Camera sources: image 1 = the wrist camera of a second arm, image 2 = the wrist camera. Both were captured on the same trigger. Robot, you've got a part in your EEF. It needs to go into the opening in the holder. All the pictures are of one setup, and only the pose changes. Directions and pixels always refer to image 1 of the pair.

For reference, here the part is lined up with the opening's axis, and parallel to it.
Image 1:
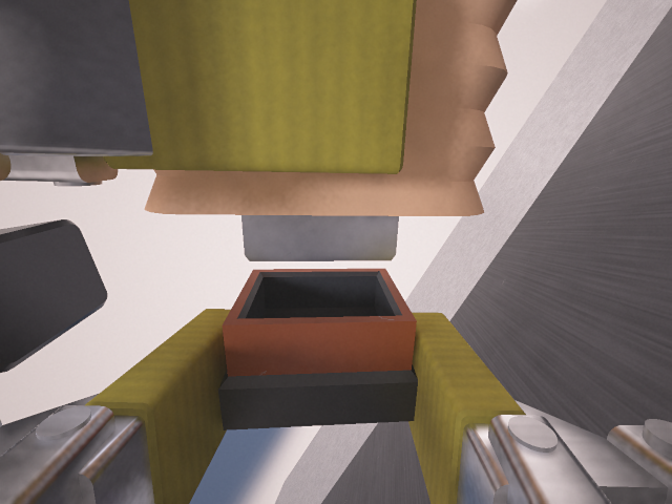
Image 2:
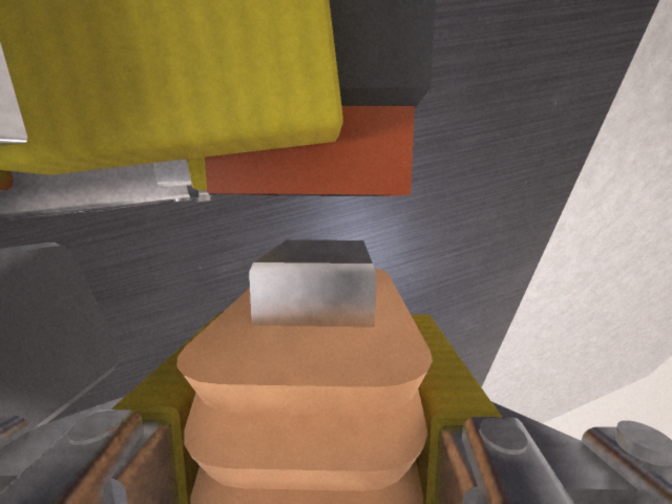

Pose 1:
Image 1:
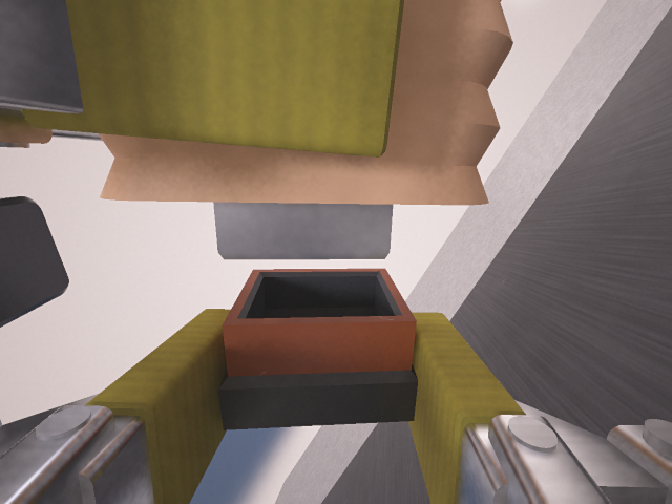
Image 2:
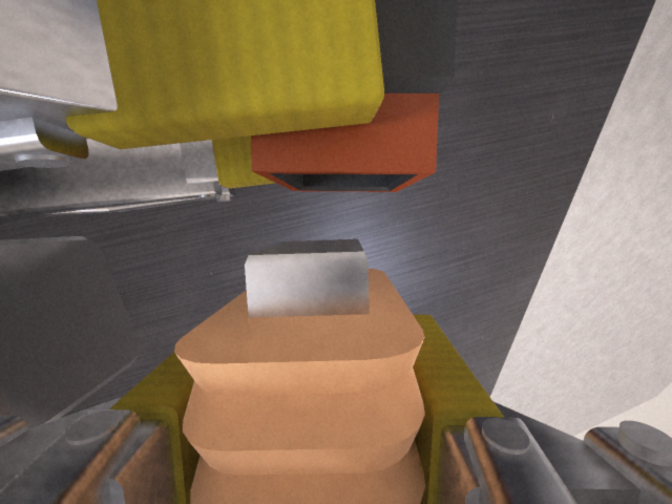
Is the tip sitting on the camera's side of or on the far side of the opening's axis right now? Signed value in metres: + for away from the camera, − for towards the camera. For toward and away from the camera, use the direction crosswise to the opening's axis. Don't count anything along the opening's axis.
-0.0058
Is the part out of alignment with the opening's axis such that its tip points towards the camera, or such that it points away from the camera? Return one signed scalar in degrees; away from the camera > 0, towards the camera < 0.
-3
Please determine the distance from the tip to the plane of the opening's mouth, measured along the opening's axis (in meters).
0.0123

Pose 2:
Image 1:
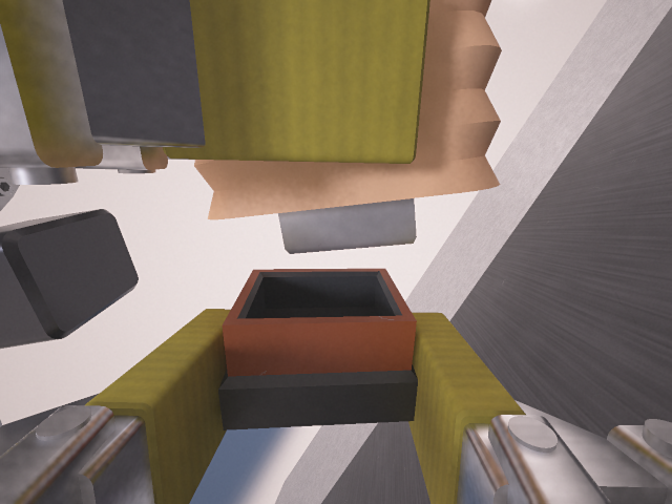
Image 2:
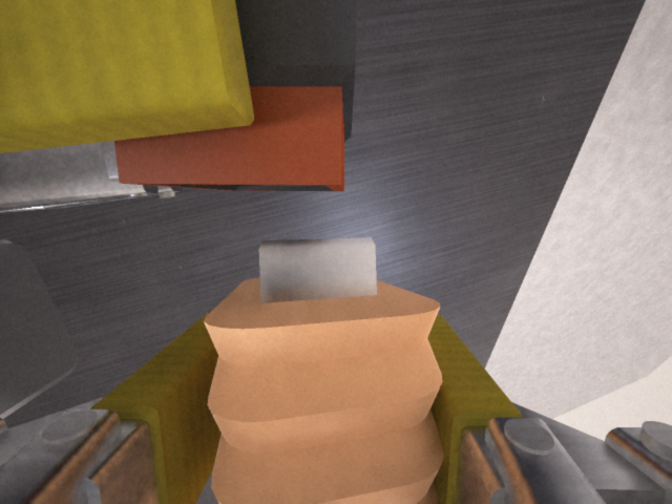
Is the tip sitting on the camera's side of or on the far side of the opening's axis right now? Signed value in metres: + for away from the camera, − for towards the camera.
0.0073
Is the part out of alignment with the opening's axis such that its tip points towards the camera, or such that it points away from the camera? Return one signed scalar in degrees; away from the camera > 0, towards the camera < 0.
-2
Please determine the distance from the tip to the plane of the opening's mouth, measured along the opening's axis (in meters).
0.0104

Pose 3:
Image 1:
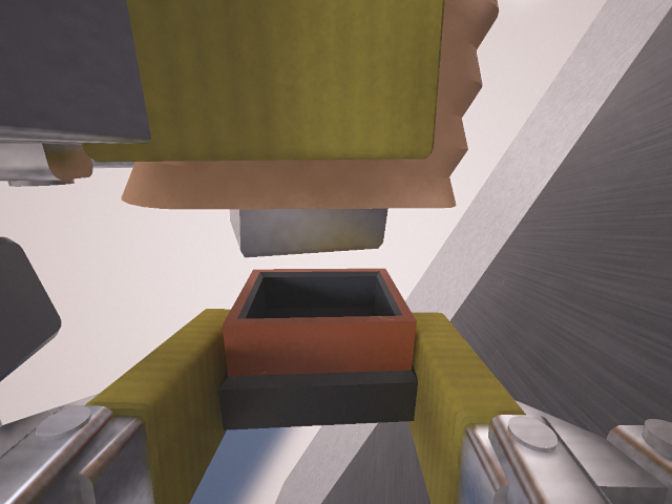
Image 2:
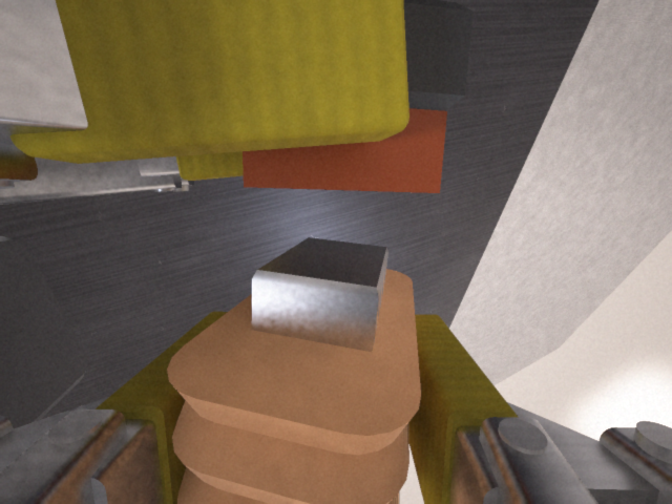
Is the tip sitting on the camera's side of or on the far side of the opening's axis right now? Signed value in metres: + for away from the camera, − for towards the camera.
0.0004
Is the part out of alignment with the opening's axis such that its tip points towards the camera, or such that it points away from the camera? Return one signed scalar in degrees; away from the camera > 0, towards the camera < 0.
2
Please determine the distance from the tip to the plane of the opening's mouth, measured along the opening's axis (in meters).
0.0122

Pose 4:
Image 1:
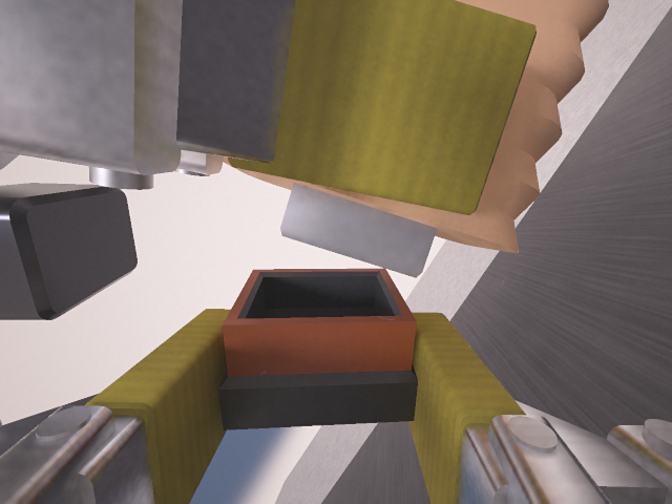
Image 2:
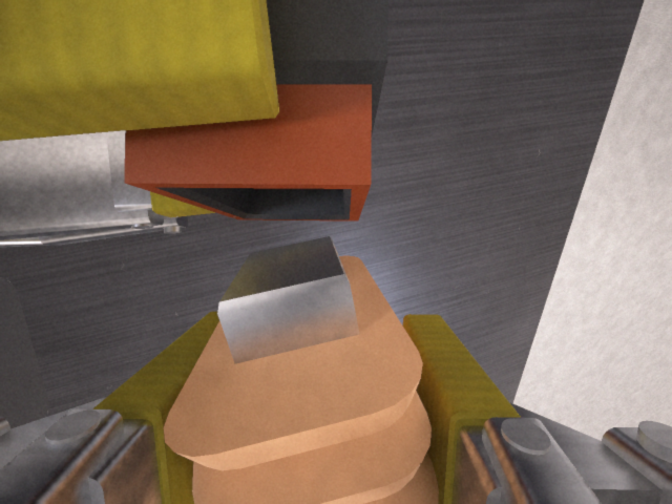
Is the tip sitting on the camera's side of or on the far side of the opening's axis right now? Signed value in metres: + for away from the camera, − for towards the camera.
0.0003
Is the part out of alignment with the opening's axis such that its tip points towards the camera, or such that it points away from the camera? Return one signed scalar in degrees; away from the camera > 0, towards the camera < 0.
-13
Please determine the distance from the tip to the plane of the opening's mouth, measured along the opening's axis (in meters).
0.0090
